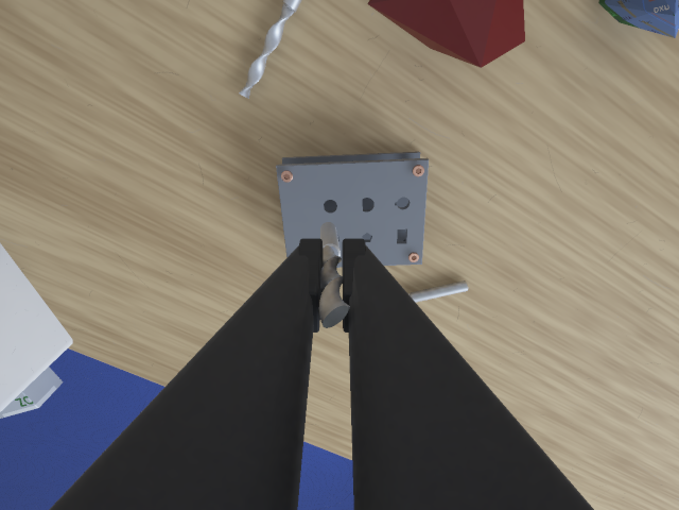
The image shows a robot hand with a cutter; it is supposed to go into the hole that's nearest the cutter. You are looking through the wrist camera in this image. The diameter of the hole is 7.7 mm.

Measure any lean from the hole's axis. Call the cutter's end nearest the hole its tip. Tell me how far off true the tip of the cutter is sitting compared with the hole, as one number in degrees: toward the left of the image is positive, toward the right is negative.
2°
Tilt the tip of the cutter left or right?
Right
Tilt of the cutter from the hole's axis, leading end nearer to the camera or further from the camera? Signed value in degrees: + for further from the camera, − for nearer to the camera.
8
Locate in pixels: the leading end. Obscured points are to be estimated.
x=328, y=229
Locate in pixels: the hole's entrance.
x=330, y=206
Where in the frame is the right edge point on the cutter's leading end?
x=334, y=229
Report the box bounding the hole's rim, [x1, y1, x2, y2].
[323, 199, 337, 213]
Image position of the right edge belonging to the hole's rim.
x=337, y=207
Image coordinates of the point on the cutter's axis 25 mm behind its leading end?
x=329, y=243
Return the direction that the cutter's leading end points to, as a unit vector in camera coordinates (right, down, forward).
[-0.05, -0.29, 0.95]
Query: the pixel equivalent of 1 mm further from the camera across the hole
1.7
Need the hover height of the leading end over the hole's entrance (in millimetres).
36.5 mm
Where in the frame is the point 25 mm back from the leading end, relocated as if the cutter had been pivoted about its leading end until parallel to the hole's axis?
x=326, y=252
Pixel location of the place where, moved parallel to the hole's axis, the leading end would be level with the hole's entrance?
x=330, y=205
